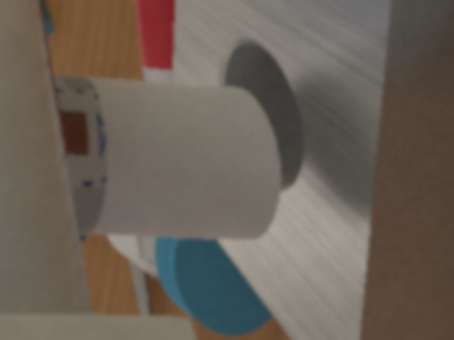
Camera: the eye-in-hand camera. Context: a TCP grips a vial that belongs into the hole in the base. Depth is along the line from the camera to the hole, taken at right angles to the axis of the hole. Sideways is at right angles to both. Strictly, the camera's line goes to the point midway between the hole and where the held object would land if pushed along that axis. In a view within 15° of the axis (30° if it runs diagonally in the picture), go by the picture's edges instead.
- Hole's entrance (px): (256, 111)
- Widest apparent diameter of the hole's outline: 148 px
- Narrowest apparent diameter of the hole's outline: 70 px
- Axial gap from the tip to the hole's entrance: 8 mm
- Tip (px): (244, 160)
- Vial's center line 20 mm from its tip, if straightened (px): (137, 175)
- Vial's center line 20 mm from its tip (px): (136, 154)
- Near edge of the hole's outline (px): (294, 104)
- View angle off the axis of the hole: 60°
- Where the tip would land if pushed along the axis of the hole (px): (287, 154)
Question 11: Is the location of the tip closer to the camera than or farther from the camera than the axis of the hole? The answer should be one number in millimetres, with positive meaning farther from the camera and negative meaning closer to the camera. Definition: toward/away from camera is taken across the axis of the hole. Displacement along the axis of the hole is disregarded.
-6
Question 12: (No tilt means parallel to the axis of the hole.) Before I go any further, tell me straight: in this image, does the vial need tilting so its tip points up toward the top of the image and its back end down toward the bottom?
Yes
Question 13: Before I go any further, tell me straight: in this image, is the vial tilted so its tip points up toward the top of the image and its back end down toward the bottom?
No
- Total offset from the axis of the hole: 10 mm
